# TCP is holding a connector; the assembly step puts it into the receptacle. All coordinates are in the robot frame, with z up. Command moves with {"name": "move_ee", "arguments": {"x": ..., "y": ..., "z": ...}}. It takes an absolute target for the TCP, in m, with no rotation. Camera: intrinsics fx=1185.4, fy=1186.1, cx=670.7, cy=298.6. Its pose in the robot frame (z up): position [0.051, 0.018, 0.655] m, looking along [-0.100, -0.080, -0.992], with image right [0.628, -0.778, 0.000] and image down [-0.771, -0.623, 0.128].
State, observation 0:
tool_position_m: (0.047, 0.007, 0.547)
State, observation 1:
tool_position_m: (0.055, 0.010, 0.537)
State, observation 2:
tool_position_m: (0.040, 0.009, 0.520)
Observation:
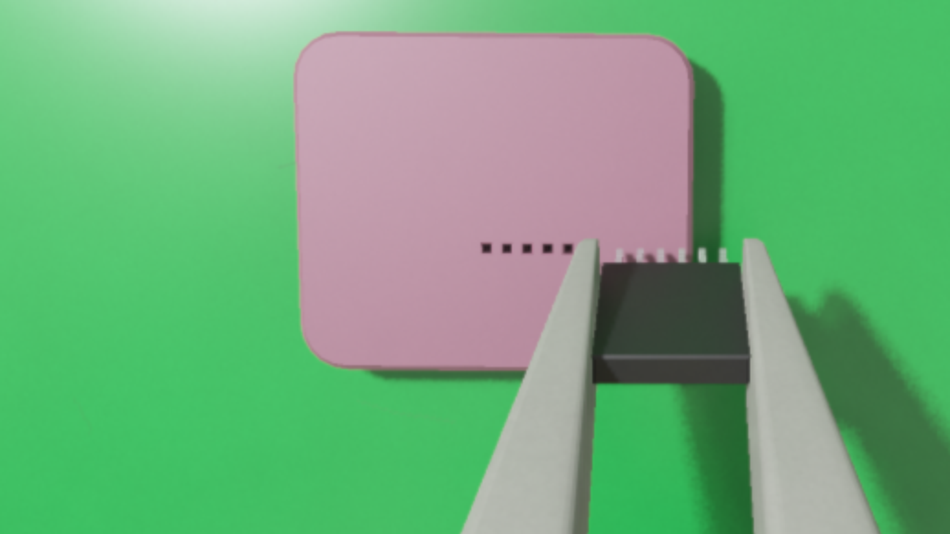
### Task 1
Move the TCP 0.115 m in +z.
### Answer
{"name": "move_ee", "arguments": {"x": 0.040, "y": 0.009, "z": 0.635}}
